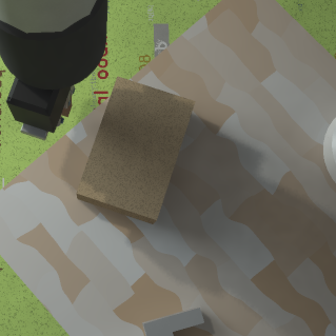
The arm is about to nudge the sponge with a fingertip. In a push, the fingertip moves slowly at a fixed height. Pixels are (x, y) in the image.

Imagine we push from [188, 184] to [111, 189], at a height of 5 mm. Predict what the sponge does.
It slides, and turns clockwise by about 35° (seen from above).
